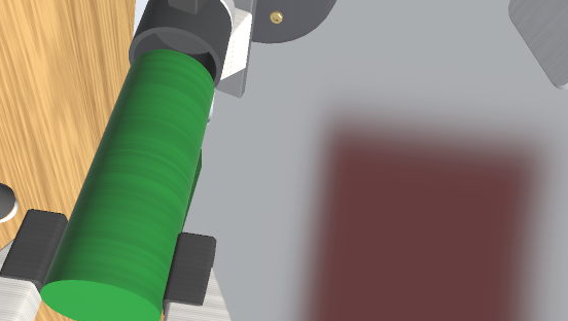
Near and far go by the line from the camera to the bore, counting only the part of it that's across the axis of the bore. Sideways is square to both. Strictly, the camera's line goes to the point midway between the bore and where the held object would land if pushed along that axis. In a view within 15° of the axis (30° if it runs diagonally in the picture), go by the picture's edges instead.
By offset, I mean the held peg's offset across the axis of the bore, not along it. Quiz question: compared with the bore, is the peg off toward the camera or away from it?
Toward it

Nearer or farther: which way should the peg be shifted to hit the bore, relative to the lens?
Farther
